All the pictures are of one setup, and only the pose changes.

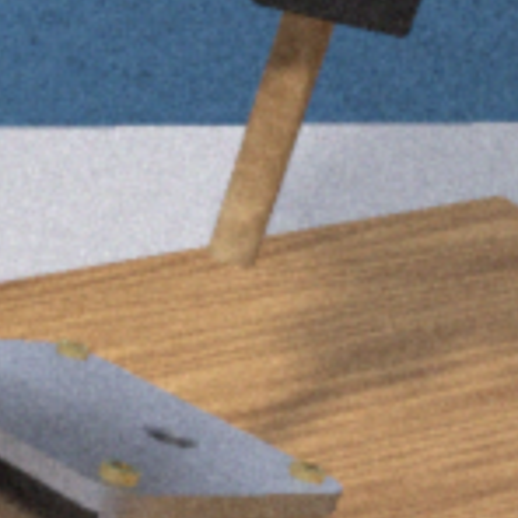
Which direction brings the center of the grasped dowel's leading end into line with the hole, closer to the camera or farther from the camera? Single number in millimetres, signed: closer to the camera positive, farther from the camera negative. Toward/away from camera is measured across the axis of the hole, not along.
-3

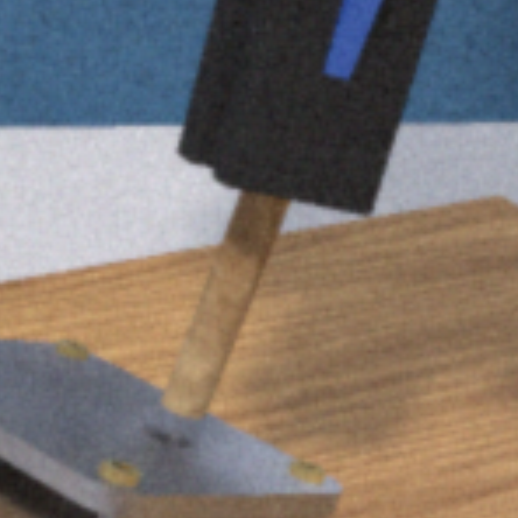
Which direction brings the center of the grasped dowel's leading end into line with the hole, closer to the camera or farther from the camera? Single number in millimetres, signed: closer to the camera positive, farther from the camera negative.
1

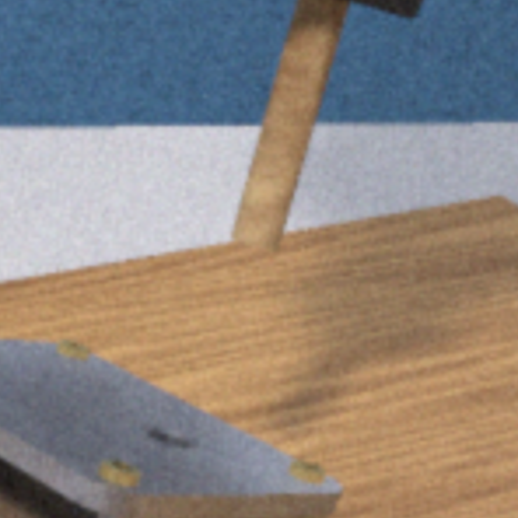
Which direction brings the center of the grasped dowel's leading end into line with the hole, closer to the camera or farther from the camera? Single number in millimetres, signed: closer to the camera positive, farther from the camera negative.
1

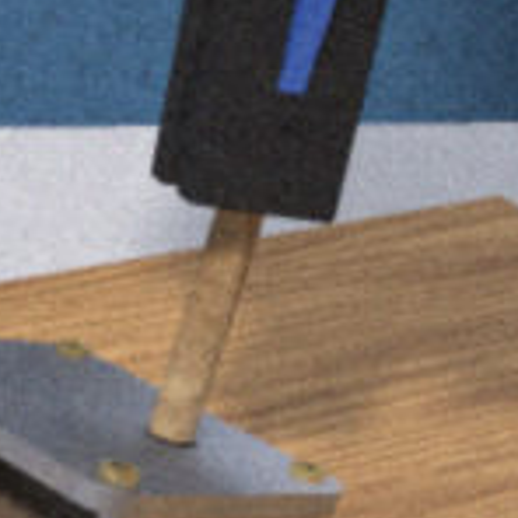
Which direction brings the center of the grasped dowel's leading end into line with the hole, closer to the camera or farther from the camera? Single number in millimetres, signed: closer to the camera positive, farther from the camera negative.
0

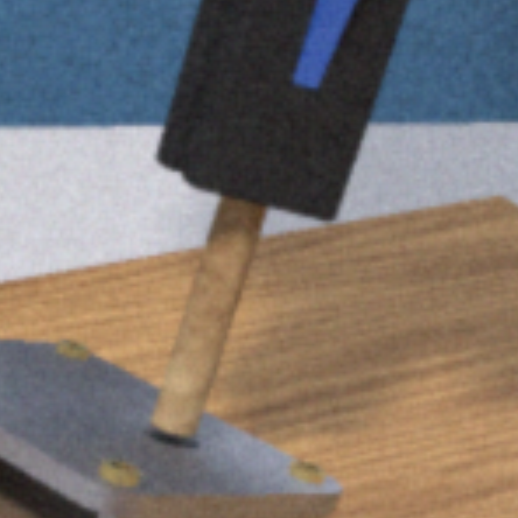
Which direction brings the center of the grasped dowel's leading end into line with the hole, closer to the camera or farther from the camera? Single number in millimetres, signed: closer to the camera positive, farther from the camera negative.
0

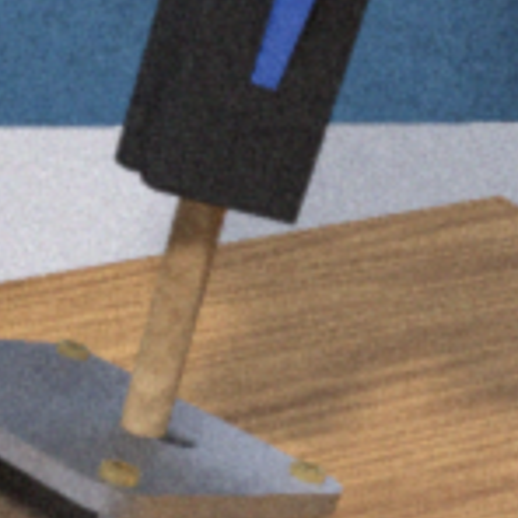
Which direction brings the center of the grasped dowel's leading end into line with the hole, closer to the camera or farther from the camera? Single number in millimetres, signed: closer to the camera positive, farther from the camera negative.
-1

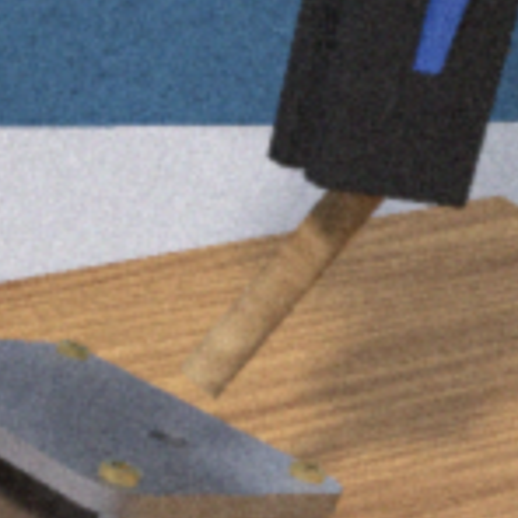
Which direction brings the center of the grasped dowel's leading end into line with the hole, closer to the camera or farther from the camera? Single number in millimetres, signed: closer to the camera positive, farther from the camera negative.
-4

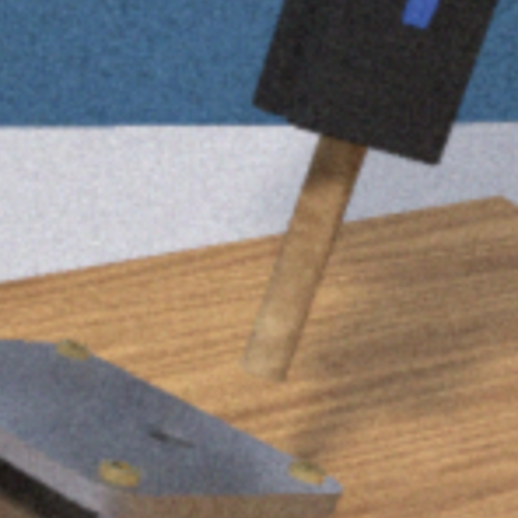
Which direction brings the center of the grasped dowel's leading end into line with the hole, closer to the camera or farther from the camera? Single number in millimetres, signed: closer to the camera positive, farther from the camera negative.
4
